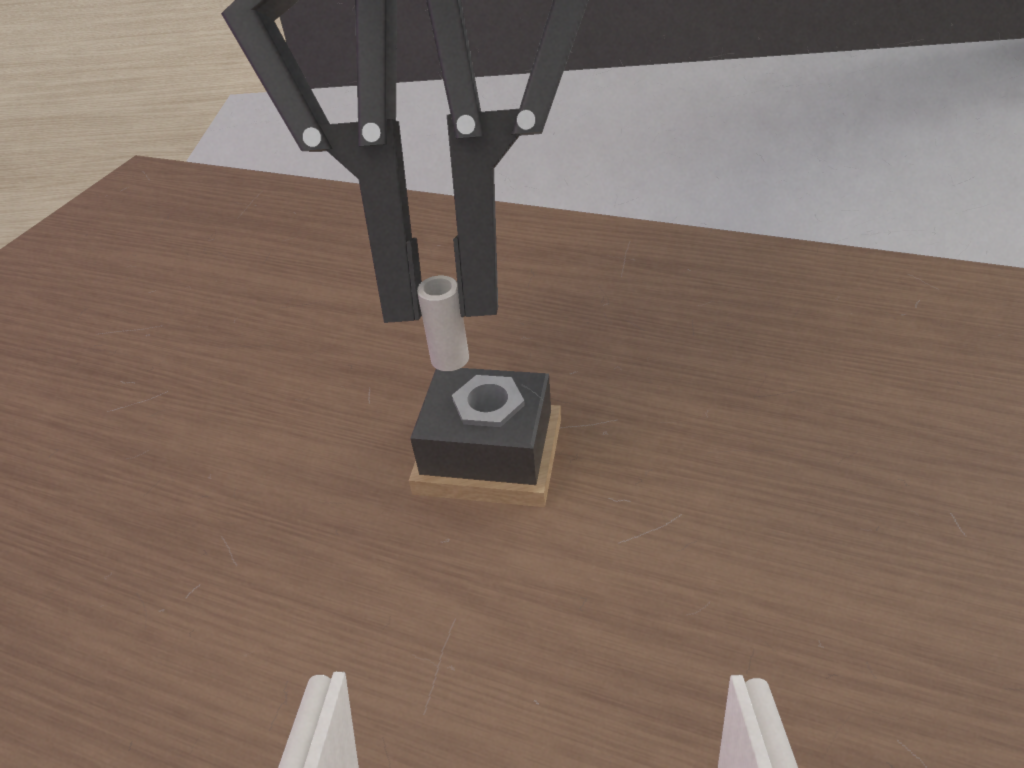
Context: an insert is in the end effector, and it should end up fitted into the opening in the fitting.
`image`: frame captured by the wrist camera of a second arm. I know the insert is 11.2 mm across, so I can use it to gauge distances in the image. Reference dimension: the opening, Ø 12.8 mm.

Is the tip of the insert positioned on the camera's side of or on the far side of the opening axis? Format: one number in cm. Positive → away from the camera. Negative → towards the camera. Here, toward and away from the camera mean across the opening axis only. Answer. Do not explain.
-0.27
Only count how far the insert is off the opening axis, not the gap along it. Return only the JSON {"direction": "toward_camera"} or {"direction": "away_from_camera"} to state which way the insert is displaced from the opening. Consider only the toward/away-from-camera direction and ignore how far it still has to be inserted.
{"direction": "toward_camera"}
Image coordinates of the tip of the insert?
[450, 358]
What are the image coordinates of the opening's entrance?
[487, 397]
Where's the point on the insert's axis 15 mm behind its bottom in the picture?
[443, 318]
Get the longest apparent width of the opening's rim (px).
41
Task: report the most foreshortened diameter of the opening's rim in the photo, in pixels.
28
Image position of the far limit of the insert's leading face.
[448, 346]
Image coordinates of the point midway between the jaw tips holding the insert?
[442, 314]
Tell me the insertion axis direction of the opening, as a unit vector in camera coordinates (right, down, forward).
[0.07, 0.72, 0.69]
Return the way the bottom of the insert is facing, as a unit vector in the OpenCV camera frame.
[0.07, 0.72, 0.69]
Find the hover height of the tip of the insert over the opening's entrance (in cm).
2.08
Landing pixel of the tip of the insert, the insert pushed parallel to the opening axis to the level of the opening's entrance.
[458, 408]
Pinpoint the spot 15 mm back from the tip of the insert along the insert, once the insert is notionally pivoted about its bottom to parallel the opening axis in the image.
[443, 318]
